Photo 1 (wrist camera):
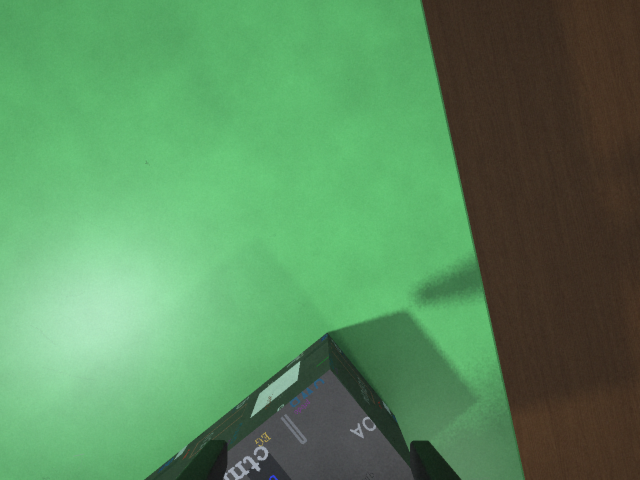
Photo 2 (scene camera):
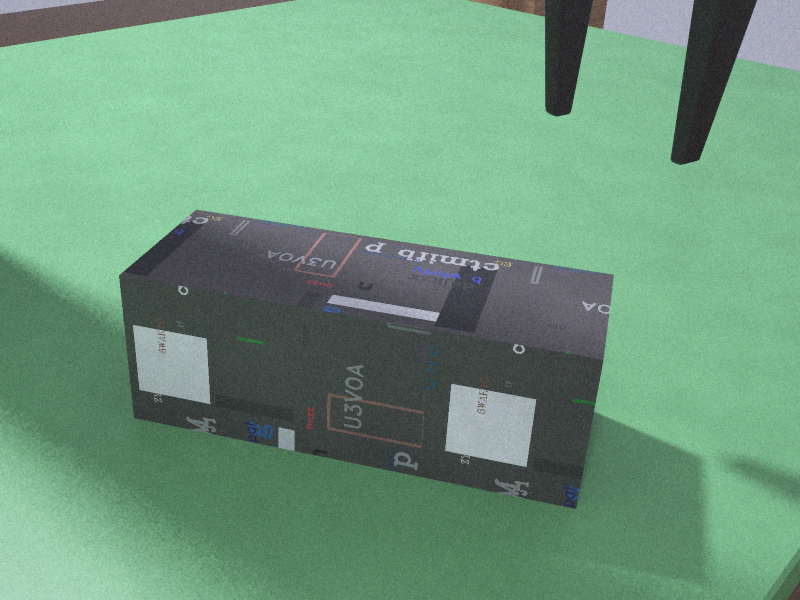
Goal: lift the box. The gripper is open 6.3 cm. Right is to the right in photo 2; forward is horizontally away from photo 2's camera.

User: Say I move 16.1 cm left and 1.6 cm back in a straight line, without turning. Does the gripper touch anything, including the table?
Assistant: No.
